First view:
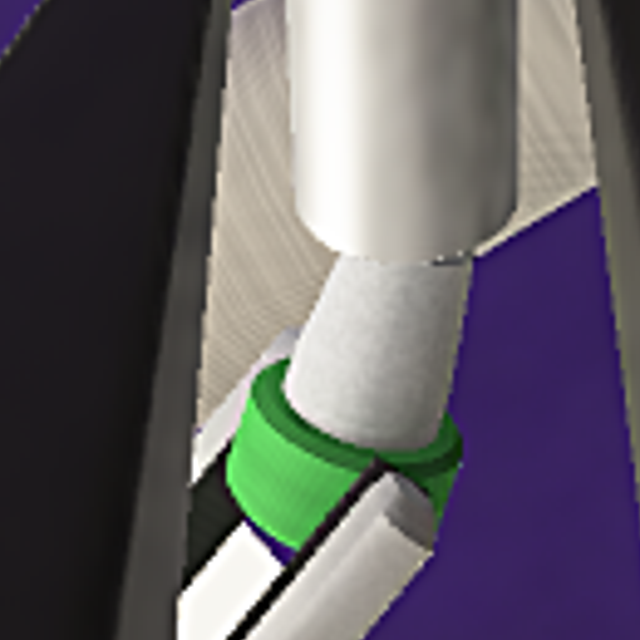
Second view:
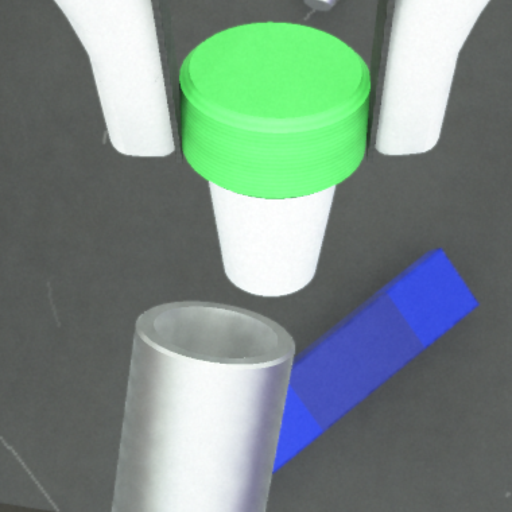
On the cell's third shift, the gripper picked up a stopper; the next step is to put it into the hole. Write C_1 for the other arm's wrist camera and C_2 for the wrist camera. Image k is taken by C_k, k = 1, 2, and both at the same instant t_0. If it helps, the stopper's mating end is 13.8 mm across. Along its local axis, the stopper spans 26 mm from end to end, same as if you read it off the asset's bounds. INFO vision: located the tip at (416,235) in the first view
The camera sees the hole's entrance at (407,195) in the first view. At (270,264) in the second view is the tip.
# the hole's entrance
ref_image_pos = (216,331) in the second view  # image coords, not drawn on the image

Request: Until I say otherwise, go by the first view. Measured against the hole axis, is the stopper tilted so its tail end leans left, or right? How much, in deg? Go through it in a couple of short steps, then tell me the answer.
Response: Tip at (416,235)
20 mm back along its center line: (348,444)
If it were straight, that would be at (420,419)
The difference has a component of 71.1 px left
At about 11.37 px/mm, that's 71.1 / 11.37 = 6.3 mm
Its tail end leans asin(6.3 / 20) = 18° that way, so its tip points right
Answer: left, 18°
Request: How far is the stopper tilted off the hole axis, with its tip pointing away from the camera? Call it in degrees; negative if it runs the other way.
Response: +14
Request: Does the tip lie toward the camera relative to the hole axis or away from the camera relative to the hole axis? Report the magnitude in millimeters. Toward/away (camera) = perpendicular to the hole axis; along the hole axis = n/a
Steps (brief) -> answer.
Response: The first view: tip at (416,235), hole at (407,195)
The second view: tip at (270,264), hole at (216,331)
Let g be the gap along the axis, d the offset away from the first view's camera, and s the offset to the right in the first view
s ≈ 0.7 mm
In the first view it looks 3.4 mm out along the axis: 0.81 g - 0.59 d = 3.4
In the second view it looks 4.9 mm across the axis (right is positive): 0.95 d - 0.32 s = 4.9
Solving: g = 8.1 mm, d = 5.4 mm
Answer: away, 5.4 mm
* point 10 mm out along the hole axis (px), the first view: (409,294)
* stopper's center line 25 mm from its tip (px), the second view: (275,76)
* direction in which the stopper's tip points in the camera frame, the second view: [-0.04, 0.70, 0.71]
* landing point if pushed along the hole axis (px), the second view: (258,330)
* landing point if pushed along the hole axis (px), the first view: (415,156)
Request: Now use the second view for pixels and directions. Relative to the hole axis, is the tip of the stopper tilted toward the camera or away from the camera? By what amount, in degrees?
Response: away, 22°
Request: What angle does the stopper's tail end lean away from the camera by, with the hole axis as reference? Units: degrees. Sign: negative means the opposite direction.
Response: -22
